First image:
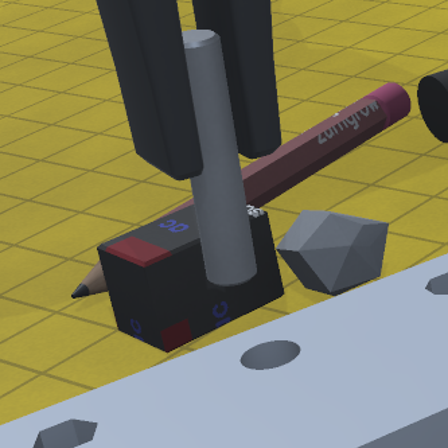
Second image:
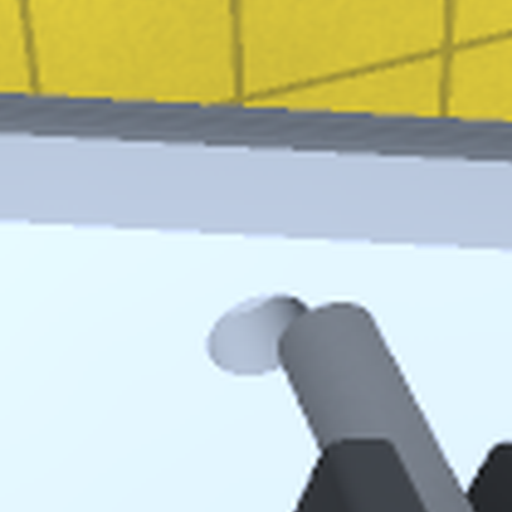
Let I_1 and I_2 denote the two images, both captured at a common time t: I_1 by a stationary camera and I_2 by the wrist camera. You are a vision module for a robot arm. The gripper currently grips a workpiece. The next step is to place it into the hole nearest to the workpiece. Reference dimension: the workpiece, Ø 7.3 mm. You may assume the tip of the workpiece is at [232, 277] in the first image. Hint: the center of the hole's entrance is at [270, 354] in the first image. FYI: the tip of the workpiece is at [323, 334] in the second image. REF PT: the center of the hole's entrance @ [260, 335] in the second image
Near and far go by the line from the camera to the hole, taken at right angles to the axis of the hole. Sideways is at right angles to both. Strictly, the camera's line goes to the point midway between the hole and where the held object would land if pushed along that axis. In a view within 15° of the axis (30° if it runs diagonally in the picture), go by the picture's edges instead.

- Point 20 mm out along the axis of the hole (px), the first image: [243, 231]
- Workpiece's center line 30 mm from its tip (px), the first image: [200, 85]
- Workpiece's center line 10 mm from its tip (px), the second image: [364, 420]
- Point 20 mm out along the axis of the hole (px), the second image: [322, 494]
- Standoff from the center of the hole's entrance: 10 mm
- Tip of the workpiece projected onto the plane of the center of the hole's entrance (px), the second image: [290, 258]
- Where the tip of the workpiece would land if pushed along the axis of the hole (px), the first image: [246, 337]
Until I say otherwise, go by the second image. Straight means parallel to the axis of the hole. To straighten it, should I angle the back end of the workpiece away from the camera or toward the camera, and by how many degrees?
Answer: Toward the camera, 3 degrees
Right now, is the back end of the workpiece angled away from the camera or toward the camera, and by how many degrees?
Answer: Away from the camera, 3 degrees
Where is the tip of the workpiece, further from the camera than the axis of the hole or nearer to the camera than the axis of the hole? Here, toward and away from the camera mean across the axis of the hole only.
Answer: Nearer
